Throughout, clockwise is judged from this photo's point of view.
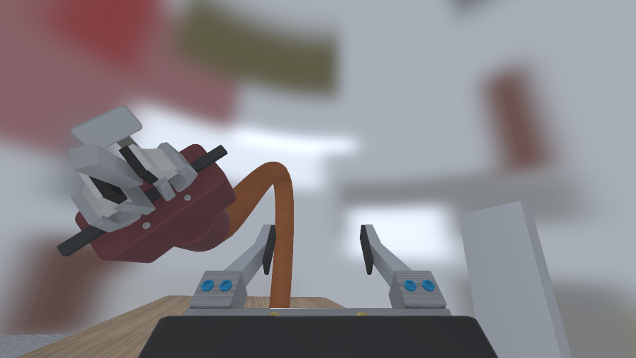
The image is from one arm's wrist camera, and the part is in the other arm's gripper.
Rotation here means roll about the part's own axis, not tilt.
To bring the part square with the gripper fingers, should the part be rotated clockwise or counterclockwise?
Counterclockwise
